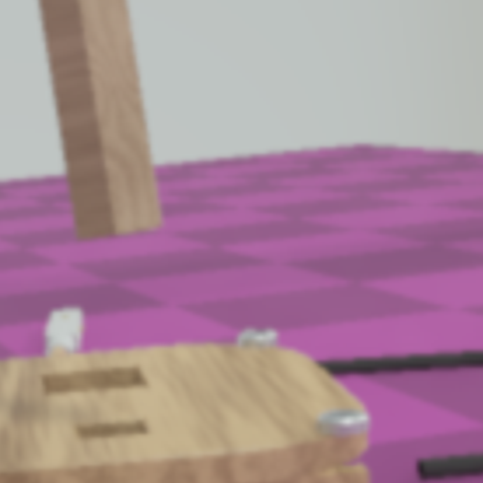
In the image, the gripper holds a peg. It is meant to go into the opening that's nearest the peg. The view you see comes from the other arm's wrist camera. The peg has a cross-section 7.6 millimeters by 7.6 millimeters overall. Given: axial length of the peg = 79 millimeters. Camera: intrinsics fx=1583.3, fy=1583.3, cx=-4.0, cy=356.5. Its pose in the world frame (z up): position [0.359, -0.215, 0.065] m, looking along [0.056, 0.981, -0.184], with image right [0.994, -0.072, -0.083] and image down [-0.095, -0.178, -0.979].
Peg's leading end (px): (119, 234)
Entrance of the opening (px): (111, 427)
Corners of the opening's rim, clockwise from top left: (74, 422), (142, 417), (149, 432), (79, 438)
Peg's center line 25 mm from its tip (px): (87, 32)
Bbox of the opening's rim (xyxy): [74, 417, 149, 438]
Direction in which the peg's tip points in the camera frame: [0.16, 0.98, 0.09]
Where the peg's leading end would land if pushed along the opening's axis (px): (132, 423)
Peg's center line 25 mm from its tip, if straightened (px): (105, 29)
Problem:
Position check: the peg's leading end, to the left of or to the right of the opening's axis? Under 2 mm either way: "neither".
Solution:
Right
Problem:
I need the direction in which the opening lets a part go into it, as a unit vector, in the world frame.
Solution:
[0.00, 0.00, -1.00]
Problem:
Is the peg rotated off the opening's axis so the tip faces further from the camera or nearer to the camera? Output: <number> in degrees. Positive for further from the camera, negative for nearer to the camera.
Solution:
-5
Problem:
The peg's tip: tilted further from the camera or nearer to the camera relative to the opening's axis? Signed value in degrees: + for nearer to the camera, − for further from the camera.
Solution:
5
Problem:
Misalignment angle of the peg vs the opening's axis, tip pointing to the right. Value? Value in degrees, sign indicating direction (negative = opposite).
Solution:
5
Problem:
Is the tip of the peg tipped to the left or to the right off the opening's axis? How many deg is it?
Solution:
Right, 5°
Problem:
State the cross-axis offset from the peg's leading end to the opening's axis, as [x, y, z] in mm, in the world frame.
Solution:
[-2.9, -1.0, 0.0]
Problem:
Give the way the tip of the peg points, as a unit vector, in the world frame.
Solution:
[0.08, -0.09, -0.99]
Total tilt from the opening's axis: 7°
